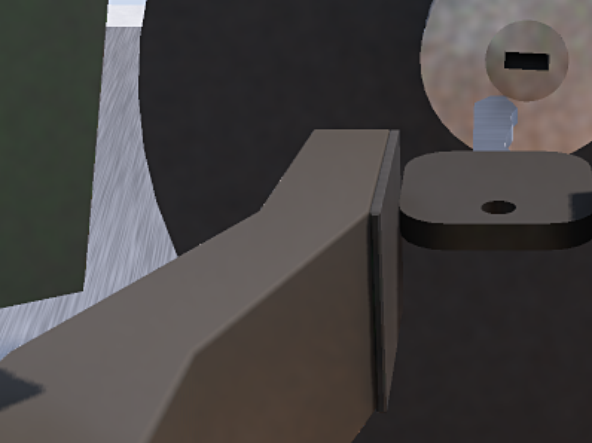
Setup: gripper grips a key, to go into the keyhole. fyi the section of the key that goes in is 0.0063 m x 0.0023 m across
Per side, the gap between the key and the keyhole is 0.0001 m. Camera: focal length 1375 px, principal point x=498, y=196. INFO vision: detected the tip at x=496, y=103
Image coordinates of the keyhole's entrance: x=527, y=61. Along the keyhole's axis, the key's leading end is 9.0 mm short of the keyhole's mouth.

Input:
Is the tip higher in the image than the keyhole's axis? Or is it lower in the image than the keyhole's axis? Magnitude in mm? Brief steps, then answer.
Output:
Tip at x=496, y=103, keyhole at x=527, y=61
Gap along the axis ≈ 9.0 mm
Pushed straight in, it lands at x=496, y=87
Its miss has a component of 26.0 px toward the bottom of the picture
Scale that way ≈ 6.58 px/mm
Offset = 26.0 / 6.58 = 4.0 mm
So: 4.0 mm lower
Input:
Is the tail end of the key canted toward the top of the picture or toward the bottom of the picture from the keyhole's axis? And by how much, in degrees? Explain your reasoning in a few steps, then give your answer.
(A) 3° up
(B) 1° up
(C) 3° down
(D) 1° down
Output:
Tip at x=496, y=103
30 mm back along its center line: x=497, y=182
If it were straight, that would be at x=496, y=170
The difference has a component of 11.9 px toward the bottom of the picture
At about 7.79 px/mm, that's 11.9 / 7.79 = 1.5 mm
Its tail end leans asin(1.5 / 30) = 3° that way, so its tip points toward the top of the picture
So: C
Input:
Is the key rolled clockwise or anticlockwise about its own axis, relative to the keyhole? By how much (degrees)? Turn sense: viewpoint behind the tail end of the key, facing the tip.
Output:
3° anticlockwise
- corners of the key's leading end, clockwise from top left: x=490, y=96, x=503, y=96, x=503, y=111, x=490, y=111
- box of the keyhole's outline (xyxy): [504, 51, 549, 70]
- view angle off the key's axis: 19°
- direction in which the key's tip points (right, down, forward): [-0.01, -0.38, 0.92]
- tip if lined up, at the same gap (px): x=528, y=76
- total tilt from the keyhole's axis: 3°
